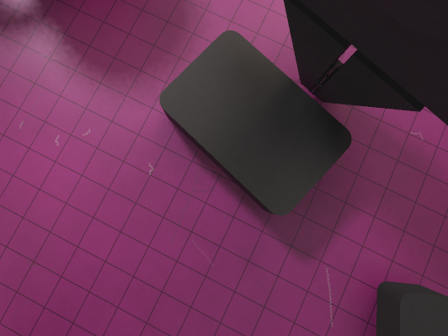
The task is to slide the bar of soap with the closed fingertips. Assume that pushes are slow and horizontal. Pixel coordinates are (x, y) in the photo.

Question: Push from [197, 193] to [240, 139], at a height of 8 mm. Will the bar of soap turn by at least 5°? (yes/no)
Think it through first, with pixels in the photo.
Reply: In the photo, it goes mostly up.
The center of mass is at [251, 124].
The push's line passes through the center of mass.
Pushing up, through the center of mass, slides it with almost no turn.
Answer: no
